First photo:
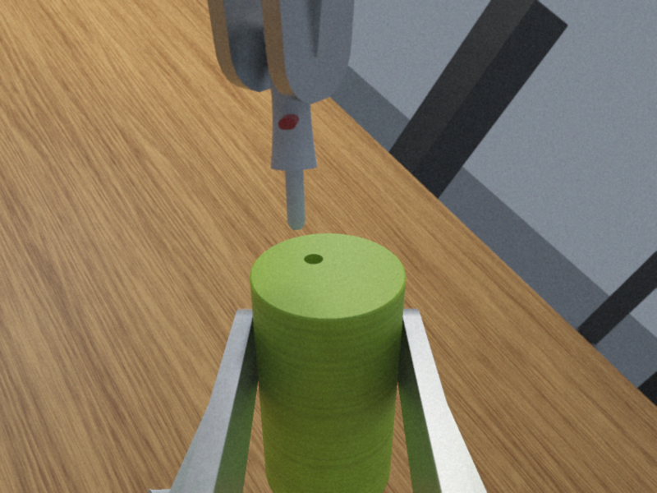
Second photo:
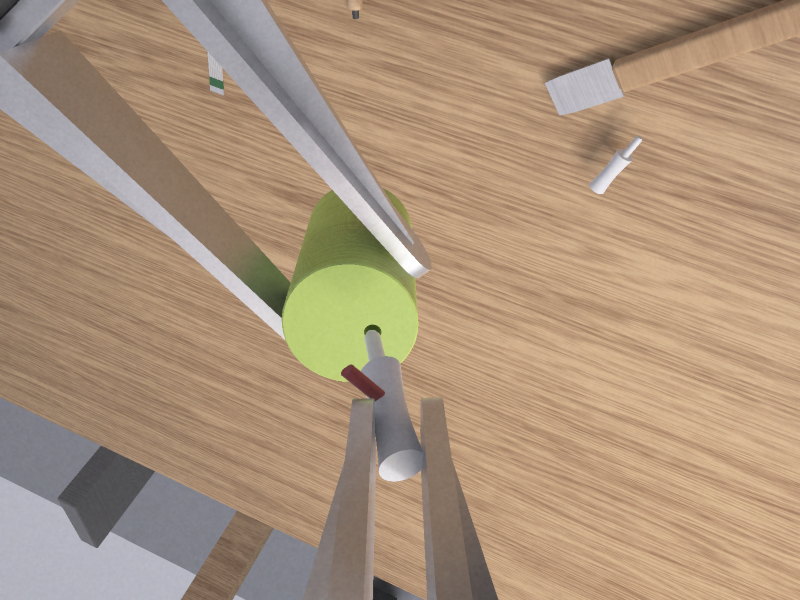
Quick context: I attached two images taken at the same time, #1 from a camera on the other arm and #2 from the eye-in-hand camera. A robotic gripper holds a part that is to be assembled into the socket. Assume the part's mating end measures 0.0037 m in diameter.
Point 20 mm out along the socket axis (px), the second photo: [370, 379]
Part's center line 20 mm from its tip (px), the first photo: [292, 126]
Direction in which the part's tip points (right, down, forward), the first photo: [0.03, 0.96, 0.28]
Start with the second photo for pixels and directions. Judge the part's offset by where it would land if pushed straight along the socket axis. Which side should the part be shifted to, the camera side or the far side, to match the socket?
The far side, 5.1 mm.
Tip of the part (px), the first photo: [296, 228]
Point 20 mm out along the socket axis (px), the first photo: [312, 172]
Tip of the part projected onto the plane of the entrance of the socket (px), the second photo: [372, 313]
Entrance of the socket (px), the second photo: [372, 332]
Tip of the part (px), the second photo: [371, 333]
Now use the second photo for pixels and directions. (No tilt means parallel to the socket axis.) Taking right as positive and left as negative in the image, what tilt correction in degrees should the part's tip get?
10°
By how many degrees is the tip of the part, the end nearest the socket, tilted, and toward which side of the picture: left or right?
10° to the left
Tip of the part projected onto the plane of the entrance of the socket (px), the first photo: [297, 269]
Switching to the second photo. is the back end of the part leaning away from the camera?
yes
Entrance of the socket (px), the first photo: [313, 258]
